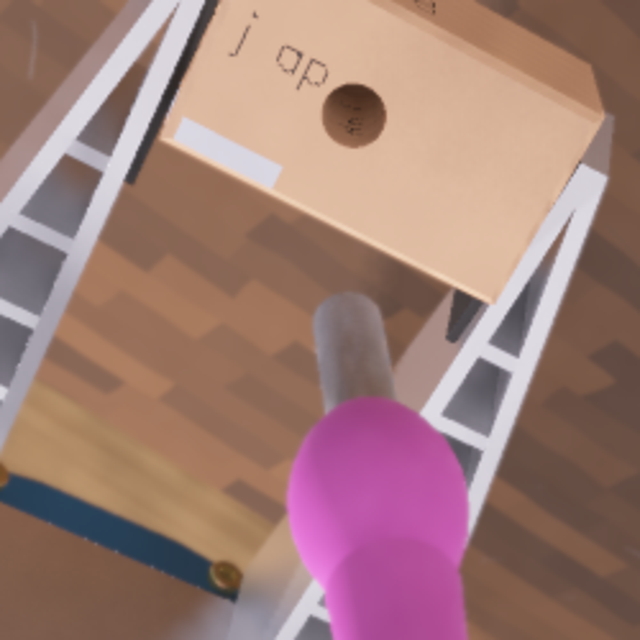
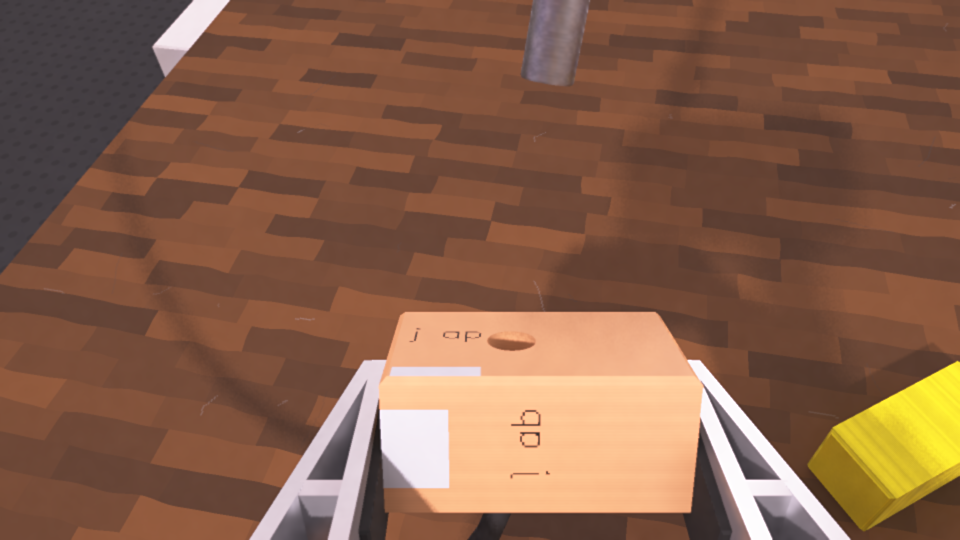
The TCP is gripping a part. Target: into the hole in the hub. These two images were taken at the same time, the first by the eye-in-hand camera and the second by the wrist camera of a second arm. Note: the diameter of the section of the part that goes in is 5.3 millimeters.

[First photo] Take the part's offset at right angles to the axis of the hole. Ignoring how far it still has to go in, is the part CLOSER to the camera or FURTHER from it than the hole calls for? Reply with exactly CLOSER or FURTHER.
FURTHER
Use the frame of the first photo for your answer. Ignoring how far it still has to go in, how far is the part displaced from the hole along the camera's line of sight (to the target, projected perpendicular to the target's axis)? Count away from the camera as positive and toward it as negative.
+6.2 mm
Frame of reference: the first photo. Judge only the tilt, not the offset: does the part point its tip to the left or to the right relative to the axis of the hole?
left
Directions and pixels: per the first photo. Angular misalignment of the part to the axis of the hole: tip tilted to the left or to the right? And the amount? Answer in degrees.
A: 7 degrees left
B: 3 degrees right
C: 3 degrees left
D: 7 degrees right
A
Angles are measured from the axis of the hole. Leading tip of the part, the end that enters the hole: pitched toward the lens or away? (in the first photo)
Toward the lens
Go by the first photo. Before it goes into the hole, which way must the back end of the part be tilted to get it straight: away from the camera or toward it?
The back end must be tilted 7° toward the camera.
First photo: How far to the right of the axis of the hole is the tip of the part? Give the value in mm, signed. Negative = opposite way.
0.5
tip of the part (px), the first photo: [346, 321]
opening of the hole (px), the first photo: [353, 115]
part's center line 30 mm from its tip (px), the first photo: [388, 562]
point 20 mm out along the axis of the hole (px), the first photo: [348, 196]
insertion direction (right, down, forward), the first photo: [-0.01, -0.57, 0.82]
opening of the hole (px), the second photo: [511, 340]
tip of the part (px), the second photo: [546, 81]
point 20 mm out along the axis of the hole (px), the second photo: [513, 171]
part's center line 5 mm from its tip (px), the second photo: [556, 27]
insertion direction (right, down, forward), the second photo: [0.00, 0.95, 0.30]
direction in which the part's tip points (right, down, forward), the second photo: [-0.16, 0.92, 0.35]
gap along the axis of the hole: 29.8 mm
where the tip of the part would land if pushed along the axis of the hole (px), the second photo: [539, 360]
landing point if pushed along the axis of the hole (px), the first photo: [355, 185]
